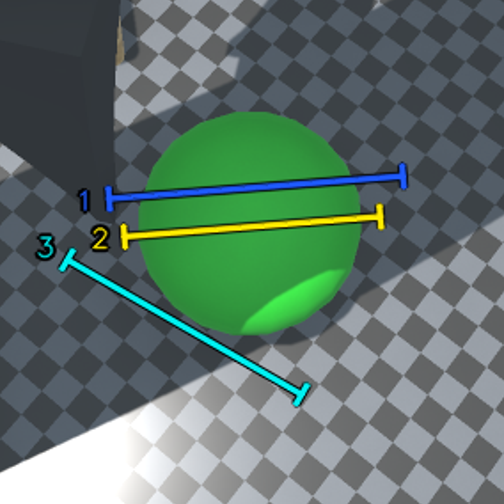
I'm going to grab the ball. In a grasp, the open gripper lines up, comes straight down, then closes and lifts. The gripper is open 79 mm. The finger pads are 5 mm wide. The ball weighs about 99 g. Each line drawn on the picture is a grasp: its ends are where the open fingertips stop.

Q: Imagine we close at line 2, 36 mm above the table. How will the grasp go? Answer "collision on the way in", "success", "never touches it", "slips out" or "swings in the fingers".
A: success
